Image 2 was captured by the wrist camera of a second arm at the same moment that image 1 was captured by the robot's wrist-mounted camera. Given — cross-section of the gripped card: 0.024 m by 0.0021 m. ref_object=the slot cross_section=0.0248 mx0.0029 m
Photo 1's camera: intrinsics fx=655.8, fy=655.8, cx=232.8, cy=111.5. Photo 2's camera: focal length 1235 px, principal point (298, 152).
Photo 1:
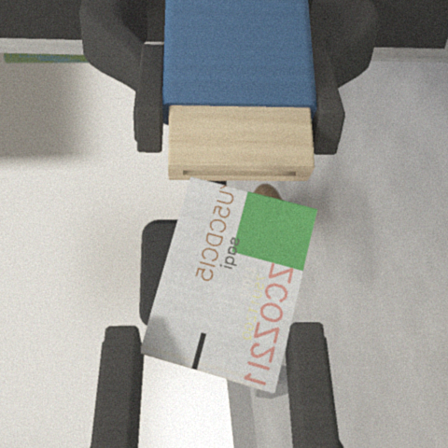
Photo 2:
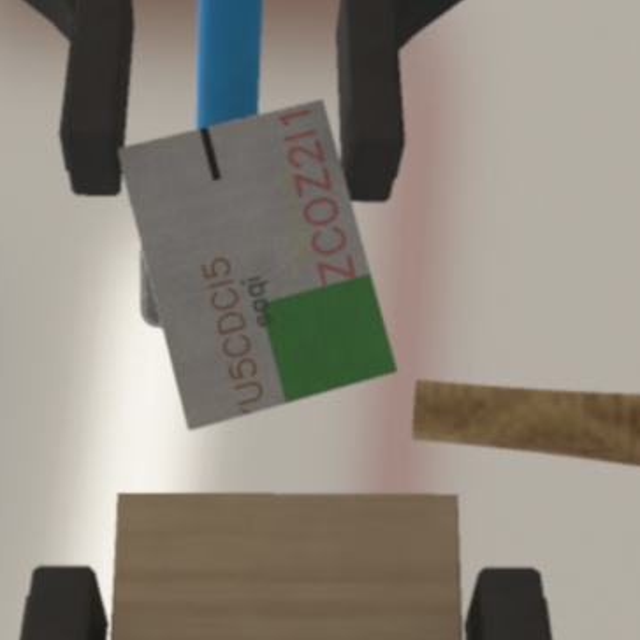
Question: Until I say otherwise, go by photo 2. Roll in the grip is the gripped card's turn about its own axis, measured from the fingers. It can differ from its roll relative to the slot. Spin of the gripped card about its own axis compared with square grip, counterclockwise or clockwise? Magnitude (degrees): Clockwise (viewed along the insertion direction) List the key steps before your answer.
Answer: Across its leading end, its midline runs from (188, 430) to (395, 371)
Square in the fingers, that would run from (188, 429) to (397, 371)
So it's rolled about 5° counterclockwise
Final answer: counterclockwise, 5 deg
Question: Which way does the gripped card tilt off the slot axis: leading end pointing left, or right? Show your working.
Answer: Leading end at (293, 400)
30 mm back along its center line: (225, 141)
If it were straight, that would be at (295, 143)
The difference has a component of 68.8 px left
At about 8.65 px/mm, that's 68.8 / 8.65 = 8.0 mm
Its tail end leans asin(8.0 / 30) = 15° that way, so its leading end points right
Final answer: right
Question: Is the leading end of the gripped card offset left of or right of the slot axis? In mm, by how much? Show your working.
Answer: Leading end at (293, 400), slot at (287, 495)
Gap along the axis ≈ 10.7 mm
Pushed straight in, it lands at (293, 501)
Its miss has a component of 5.4 px right
Scale that way ≈ 9.89 px/mm
Offset = 5.4 / 9.89 = 0.5 mm
Final answer: right, 0.5 mm
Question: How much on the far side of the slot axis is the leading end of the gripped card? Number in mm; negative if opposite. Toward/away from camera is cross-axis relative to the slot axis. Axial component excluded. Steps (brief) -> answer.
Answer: Photo 2: leading end at (293, 400), slot at (287, 495)
Photo 1: leading end at (253, 193), slot at (240, 173)
Let g be the gap along the axis, d the offset away from photo 2's camera, and s the offset to the right in photo 2
s ≈ 0.5 mm
In photo 2 it looks 10.1 mm out along the axis: 1.0 g - 0.04 d = 10.1
In photo 1 it looks 3.8 mm out along the axis: 0.94 g - 0.35 d + 0.03 s = 3.8
Solving: g = 10.8 mm, d = 18.3 mm
Final answer: 18.3
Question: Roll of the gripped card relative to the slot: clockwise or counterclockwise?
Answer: counterclockwise
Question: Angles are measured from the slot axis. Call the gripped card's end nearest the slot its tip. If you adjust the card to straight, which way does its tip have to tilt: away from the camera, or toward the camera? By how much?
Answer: Toward the camera, 11 degrees
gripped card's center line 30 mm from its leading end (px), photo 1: (209, 360)
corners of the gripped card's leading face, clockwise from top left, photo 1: (190, 176), (317, 208), (316, 210), (192, 178)
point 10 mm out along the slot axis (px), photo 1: (241, 218)
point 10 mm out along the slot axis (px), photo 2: (288, 388)
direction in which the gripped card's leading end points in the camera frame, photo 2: [0.26, 0.96, -0.11]
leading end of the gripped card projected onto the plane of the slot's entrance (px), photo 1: (251, 140)
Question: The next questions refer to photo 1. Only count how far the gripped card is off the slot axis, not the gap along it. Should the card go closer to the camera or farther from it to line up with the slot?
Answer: Farther
